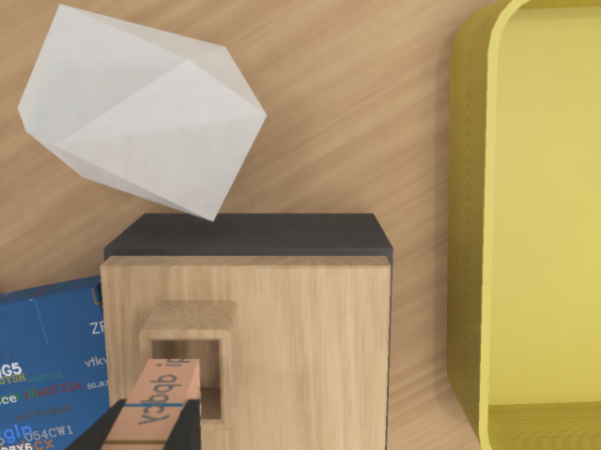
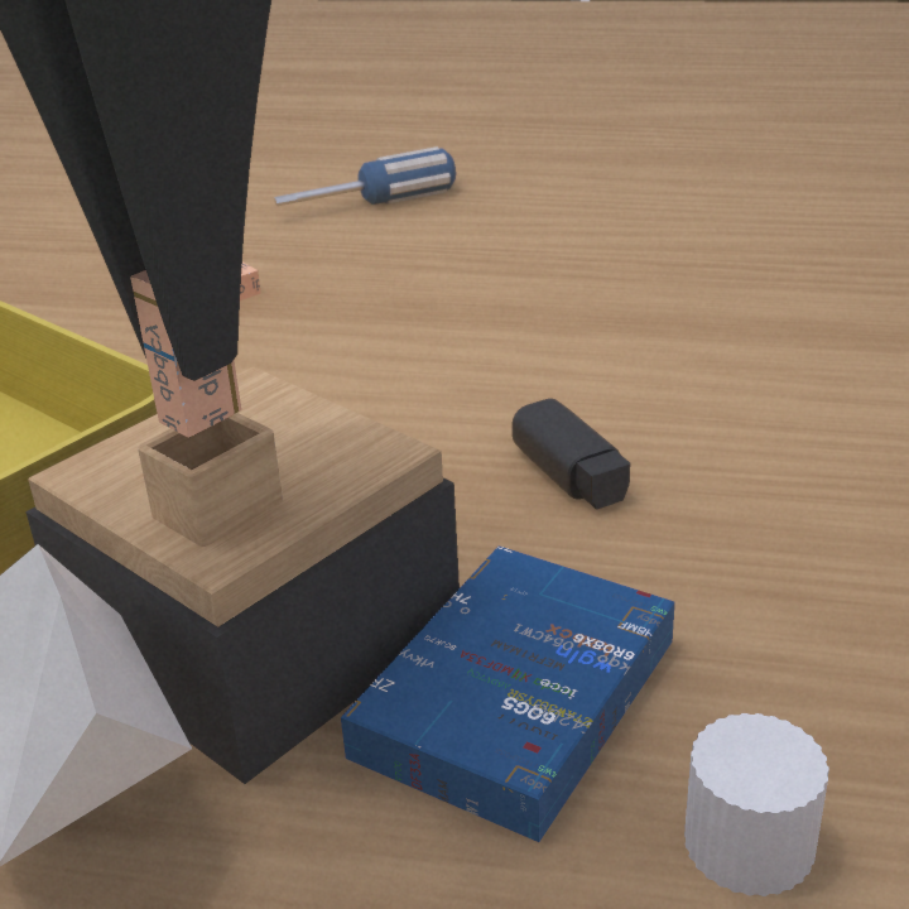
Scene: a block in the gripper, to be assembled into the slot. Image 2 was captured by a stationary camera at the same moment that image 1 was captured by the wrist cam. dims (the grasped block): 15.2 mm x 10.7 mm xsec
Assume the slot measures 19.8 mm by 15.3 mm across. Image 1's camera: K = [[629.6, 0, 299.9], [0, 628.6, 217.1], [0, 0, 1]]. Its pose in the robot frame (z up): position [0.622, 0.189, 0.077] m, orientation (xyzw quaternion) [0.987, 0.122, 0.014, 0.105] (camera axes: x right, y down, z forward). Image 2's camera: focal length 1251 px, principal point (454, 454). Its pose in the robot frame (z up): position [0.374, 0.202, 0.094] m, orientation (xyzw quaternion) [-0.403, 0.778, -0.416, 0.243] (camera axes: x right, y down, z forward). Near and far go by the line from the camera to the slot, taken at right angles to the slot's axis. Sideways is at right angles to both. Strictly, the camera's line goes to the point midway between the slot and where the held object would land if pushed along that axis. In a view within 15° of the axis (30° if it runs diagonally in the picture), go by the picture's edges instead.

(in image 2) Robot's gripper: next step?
It's lined up and straight, so guide it straight in.
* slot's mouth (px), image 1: (186, 381)
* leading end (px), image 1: (175, 391)
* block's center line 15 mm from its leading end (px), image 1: (160, 428)
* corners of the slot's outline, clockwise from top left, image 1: (150, 341), (218, 341), (220, 421), (154, 421)
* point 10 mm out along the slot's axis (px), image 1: (177, 403)
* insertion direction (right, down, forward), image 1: [0.00, -0.21, 0.98]
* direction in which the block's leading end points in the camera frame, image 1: [0.00, -0.21, 0.98]
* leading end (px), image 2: (200, 416)
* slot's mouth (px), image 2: (205, 438)
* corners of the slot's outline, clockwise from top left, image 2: (150, 445), (218, 410), (260, 430), (192, 467)
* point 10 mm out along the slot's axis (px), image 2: (199, 400)
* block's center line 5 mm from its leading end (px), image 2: (197, 397)
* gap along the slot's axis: 7 mm
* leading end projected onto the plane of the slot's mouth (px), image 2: (205, 441)
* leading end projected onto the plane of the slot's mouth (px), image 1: (181, 377)
